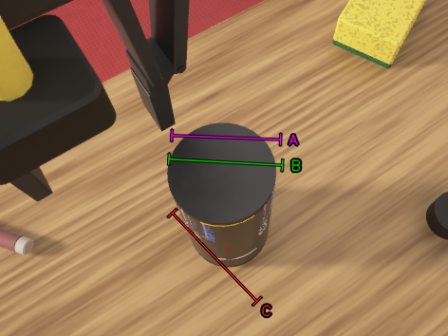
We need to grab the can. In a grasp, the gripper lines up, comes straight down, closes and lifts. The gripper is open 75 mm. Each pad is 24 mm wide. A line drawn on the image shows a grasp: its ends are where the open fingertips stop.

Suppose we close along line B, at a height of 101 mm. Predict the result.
It's held firmly, and lifts cleanly.
